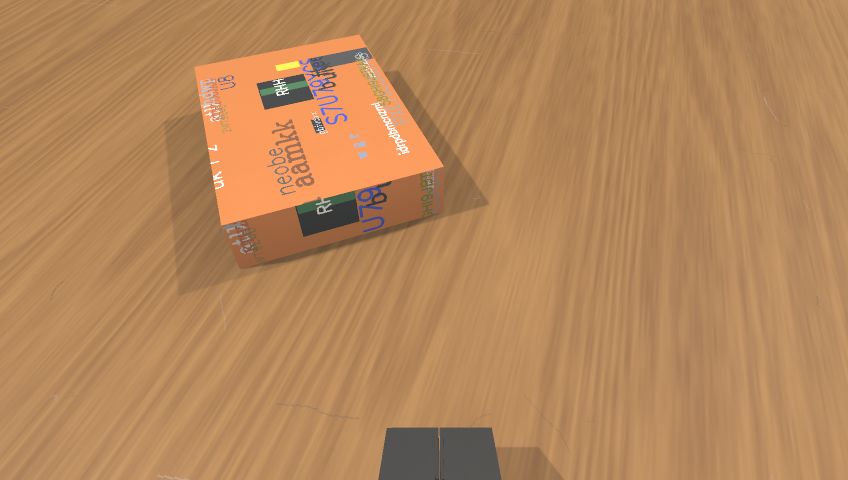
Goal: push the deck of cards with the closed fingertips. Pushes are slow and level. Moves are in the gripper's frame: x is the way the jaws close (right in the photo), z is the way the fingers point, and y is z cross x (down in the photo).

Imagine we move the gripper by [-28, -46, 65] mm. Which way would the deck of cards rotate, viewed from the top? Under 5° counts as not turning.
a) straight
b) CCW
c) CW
a
